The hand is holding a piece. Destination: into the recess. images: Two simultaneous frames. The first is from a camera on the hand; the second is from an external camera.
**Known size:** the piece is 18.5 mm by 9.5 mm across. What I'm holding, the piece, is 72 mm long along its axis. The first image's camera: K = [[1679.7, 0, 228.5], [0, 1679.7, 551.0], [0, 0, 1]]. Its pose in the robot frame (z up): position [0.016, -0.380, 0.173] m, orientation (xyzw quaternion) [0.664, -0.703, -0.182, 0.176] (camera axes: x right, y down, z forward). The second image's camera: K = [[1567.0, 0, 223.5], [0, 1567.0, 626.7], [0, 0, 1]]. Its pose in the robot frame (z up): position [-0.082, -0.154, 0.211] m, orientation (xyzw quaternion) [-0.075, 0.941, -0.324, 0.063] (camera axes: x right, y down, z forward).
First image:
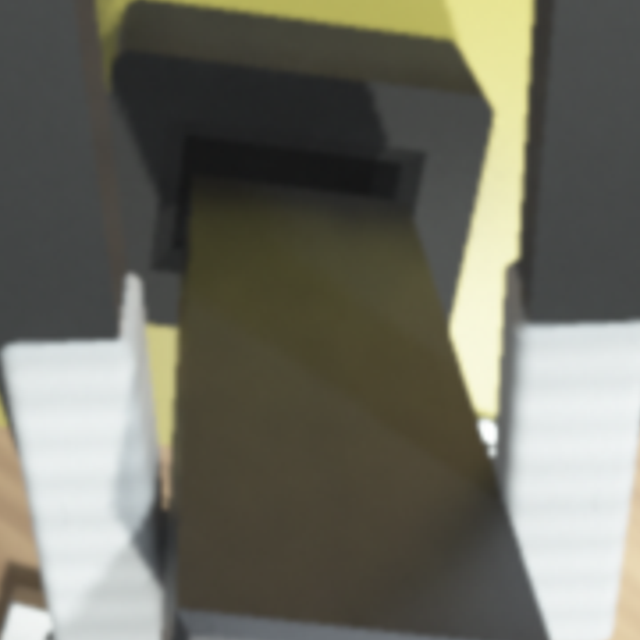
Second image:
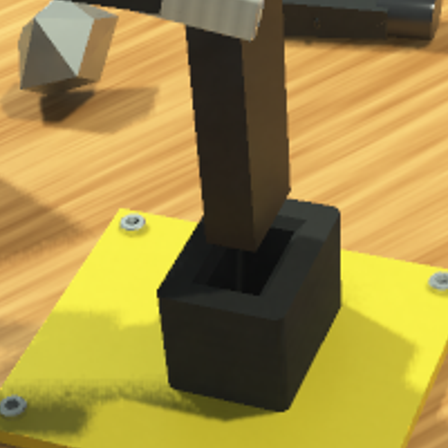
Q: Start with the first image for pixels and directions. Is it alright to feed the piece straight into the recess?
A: Yes. It's lined up and straight, so guide it straight in.

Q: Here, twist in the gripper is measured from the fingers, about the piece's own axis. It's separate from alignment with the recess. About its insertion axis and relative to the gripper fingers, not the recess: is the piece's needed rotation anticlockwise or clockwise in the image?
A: anticlockwise

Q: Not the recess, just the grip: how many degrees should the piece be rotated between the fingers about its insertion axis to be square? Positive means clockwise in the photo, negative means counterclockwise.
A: -11°
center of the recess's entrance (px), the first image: (285, 211)
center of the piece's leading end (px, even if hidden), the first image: (292, 238)
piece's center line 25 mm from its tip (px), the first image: (306, 349)
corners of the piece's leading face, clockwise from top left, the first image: (201, 182), (396, 207), (380, 292), (190, 269)
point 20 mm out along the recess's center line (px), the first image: (295, 290)
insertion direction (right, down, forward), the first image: [-0.01, -0.49, 0.87]
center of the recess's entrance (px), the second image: (249, 250)
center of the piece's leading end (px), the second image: (249, 220)
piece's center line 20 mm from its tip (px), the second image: (242, 124)
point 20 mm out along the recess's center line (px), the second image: (243, 158)
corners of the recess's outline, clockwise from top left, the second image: (242, 214), (294, 223), (258, 289), (203, 278)
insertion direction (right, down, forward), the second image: [0.07, 0.62, 0.78]
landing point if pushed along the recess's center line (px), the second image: (251, 249)
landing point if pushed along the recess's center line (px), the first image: (289, 214)
